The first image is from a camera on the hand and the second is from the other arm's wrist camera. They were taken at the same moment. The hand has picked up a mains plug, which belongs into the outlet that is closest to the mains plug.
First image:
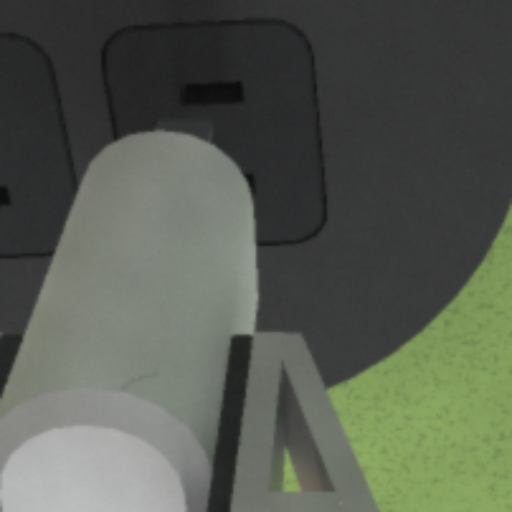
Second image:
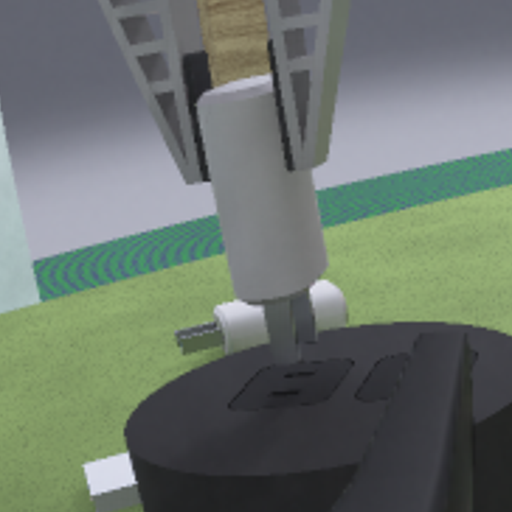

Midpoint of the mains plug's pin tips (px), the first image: (189, 173)
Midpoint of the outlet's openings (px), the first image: (217, 140)
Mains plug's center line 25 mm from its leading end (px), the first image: (162, 286)
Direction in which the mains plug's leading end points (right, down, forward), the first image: [0.00, -0.52, 0.86]
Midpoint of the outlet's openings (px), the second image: (292, 383)
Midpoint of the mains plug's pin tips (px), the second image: (297, 353)
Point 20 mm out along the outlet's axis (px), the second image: (277, 303)
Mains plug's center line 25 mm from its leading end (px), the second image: (277, 252)
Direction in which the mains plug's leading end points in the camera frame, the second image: [0.13, 0.91, 0.39]
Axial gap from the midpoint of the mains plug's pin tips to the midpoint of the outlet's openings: 7 mm
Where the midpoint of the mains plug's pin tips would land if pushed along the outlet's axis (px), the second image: (303, 382)
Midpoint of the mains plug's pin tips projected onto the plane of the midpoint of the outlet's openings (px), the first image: (196, 142)
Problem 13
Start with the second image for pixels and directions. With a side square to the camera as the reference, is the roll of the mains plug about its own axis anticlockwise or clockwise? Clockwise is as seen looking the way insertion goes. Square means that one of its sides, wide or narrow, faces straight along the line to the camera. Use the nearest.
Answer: Clockwise
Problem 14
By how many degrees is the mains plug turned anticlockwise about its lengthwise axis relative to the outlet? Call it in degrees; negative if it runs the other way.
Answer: -3
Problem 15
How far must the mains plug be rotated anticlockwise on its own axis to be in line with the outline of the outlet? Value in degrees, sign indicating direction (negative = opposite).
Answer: 3
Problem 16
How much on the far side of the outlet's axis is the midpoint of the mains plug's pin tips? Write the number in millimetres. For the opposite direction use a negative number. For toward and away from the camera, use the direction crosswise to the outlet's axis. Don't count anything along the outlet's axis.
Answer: -1
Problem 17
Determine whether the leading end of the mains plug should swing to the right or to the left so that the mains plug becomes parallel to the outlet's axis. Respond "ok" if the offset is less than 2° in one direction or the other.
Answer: ok
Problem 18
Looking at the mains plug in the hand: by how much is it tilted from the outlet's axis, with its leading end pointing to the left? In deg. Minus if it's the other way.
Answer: -1
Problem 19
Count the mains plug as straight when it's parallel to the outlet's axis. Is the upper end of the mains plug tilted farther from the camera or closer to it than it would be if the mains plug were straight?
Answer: closer
